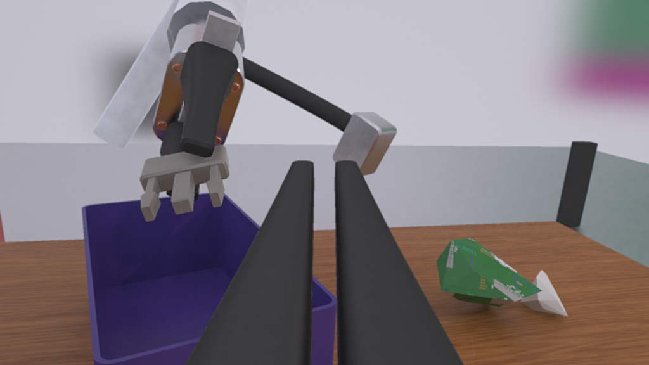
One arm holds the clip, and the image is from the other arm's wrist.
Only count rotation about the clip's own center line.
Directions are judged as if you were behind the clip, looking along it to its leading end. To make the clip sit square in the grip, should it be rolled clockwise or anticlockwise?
Anticlockwise
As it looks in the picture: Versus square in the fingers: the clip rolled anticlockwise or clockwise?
Anticlockwise
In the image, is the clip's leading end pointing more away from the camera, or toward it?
Toward
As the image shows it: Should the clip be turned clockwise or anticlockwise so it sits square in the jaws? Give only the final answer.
Clockwise
